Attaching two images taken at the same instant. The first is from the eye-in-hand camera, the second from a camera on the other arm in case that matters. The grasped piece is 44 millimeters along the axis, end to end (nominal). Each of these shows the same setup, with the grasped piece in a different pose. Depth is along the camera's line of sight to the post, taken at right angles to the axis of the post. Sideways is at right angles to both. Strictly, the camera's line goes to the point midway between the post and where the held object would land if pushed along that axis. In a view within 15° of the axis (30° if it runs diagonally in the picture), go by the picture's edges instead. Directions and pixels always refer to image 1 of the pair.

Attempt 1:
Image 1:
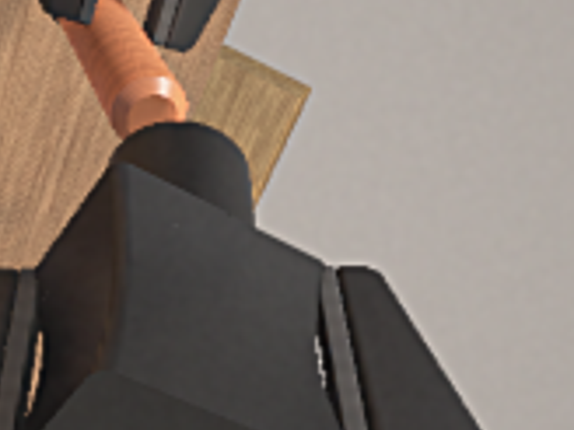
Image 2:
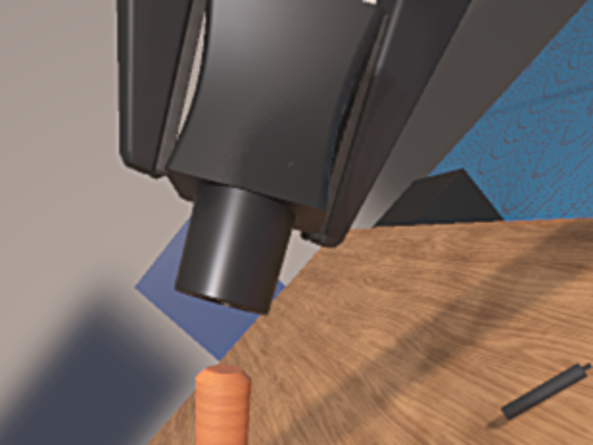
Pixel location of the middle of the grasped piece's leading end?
[177, 180]
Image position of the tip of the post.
[152, 118]
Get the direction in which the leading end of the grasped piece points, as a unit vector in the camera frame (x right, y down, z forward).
[0.01, -0.64, 0.77]

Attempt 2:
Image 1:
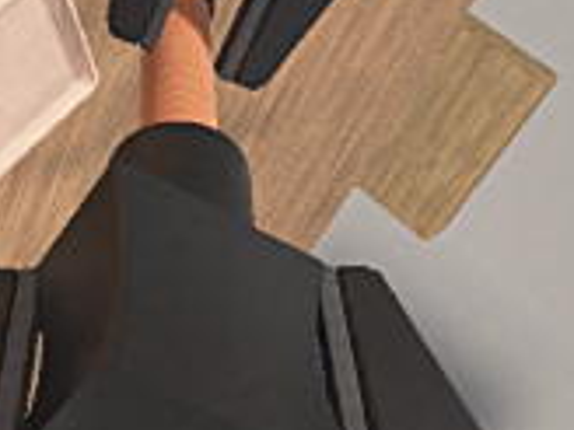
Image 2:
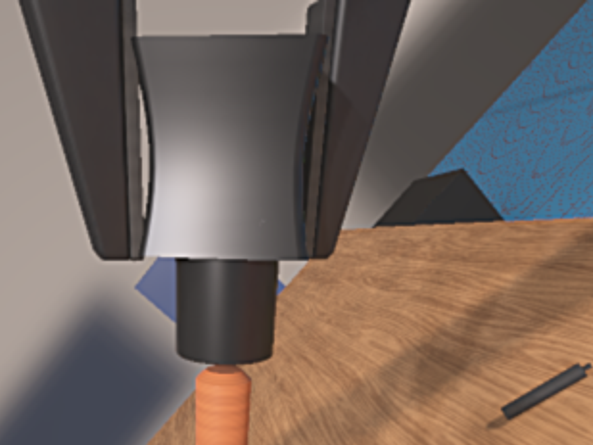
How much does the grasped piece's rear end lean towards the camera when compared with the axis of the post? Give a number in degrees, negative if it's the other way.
0
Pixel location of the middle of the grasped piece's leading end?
[177, 180]
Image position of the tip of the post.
[177, 166]
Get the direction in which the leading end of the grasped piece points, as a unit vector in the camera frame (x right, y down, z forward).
[0.01, -0.64, 0.77]

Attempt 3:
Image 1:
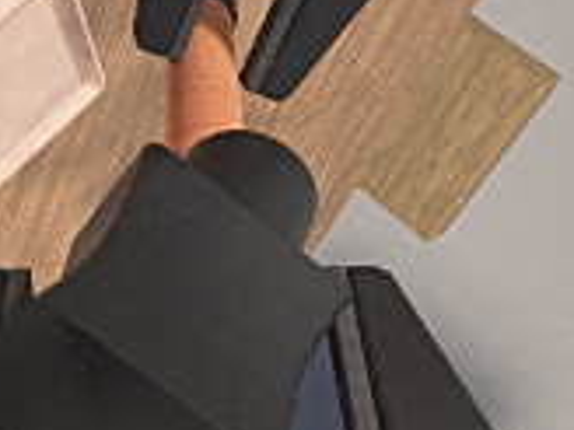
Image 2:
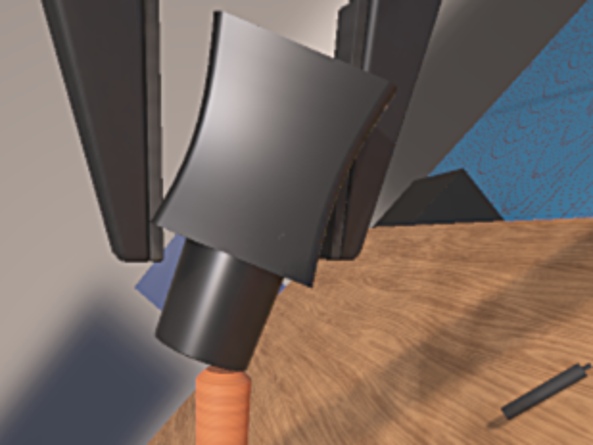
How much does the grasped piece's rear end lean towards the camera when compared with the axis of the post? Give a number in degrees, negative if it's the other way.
8
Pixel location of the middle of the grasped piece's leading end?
[246, 193]
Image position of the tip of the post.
[206, 179]
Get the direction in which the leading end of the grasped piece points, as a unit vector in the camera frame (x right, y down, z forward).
[0.33, -0.52, 0.78]

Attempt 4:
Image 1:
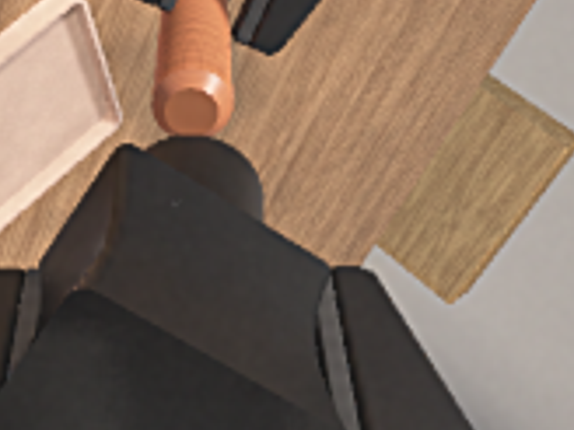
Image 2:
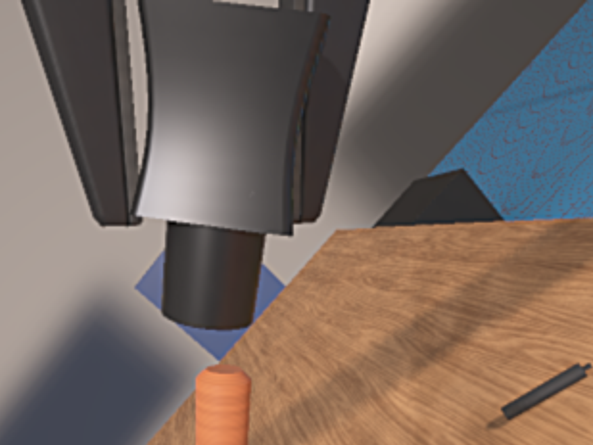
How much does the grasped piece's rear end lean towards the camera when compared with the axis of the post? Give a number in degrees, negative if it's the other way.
6
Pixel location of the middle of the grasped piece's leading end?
[191, 199]
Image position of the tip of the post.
[191, 112]
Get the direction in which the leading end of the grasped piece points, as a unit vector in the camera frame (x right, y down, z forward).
[0.09, -0.48, 0.87]

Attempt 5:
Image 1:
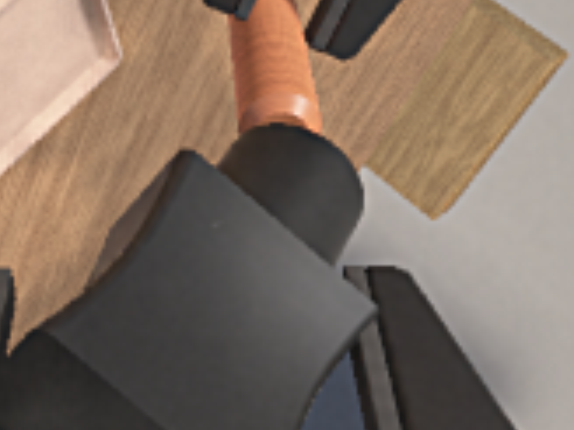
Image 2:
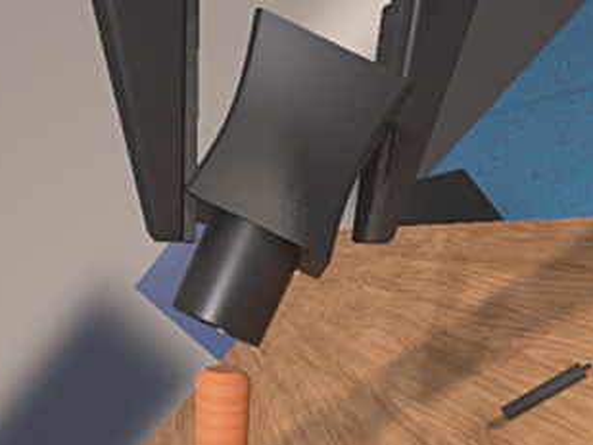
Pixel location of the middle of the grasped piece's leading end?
[293, 185]
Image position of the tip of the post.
[280, 135]
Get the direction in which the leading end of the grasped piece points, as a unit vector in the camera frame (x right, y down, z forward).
[0.45, -0.59, 0.67]
